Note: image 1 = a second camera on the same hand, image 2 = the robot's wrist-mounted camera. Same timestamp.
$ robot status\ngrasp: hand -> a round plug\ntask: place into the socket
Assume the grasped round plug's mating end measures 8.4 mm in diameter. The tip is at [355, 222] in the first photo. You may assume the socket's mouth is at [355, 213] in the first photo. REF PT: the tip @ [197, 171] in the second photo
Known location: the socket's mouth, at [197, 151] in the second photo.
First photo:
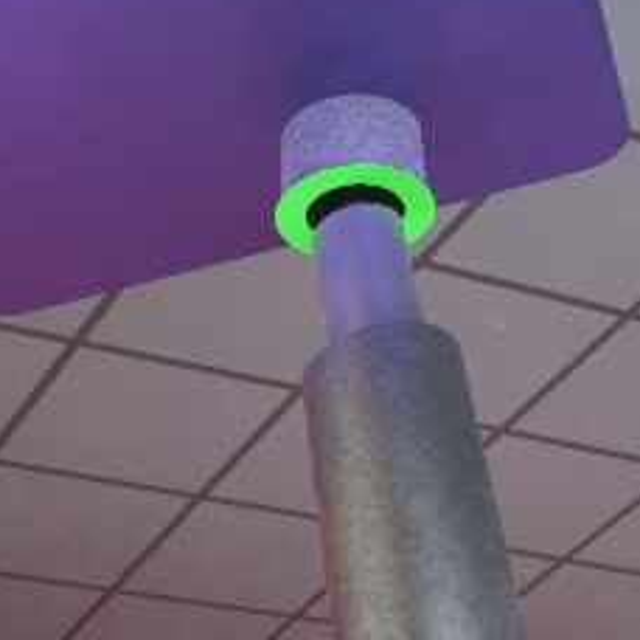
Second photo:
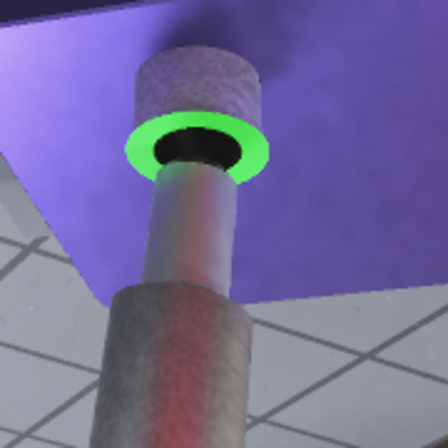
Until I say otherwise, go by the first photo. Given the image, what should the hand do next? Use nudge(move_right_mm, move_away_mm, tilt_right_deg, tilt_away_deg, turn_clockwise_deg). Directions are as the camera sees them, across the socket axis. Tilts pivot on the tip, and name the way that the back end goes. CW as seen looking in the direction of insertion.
nudge(0.0, 1.0, -6, 3, 0)
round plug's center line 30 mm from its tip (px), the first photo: [420, 585]
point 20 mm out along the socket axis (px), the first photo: [367, 442]
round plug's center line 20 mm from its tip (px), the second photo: [173, 385]
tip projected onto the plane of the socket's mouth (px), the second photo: [197, 157]
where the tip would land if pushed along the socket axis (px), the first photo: [354, 206]
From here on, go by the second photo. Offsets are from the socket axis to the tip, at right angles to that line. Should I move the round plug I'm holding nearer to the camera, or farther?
I should move it nearer.
